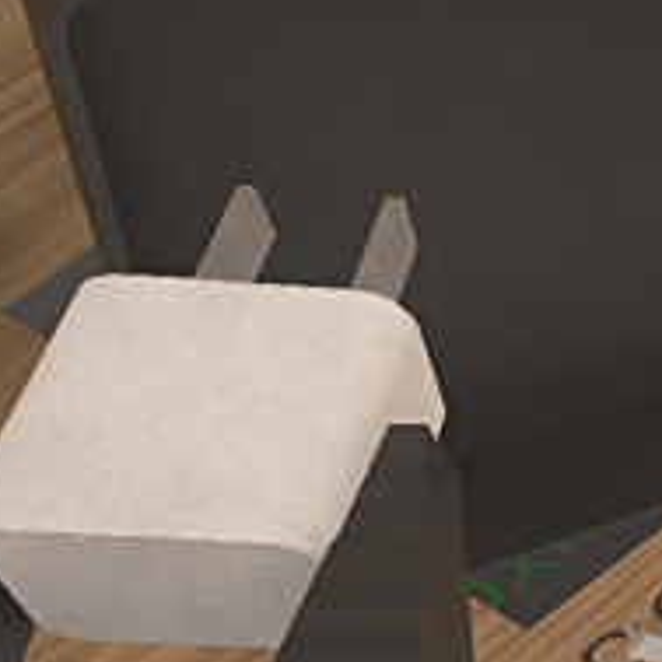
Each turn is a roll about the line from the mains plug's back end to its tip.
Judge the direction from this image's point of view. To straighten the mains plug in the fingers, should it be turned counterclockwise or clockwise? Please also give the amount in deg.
counterclockwise, 8°
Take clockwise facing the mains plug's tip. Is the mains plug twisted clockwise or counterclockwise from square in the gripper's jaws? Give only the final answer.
counterclockwise
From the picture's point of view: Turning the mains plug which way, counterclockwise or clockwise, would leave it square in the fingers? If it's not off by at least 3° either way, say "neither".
counterclockwise
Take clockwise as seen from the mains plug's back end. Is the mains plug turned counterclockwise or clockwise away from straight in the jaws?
clockwise
